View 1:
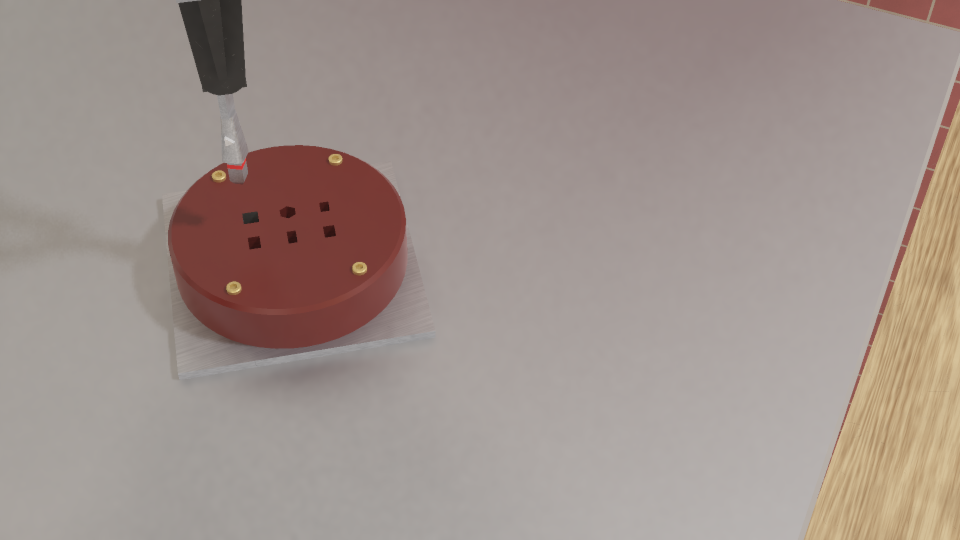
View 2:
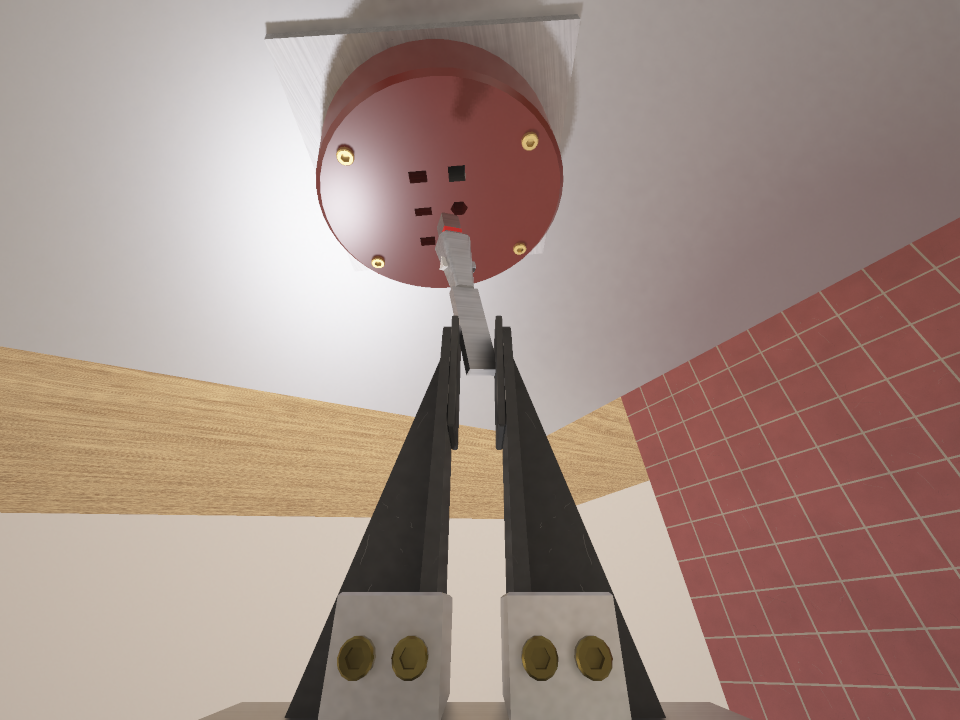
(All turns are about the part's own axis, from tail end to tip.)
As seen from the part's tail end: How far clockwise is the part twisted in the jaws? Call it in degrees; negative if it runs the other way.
20.4

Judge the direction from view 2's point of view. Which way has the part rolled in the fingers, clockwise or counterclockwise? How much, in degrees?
20.4° clockwise

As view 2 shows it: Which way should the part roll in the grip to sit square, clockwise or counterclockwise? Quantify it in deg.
20.4° counterclockwise

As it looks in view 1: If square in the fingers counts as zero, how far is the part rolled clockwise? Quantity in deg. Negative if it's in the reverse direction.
20.4
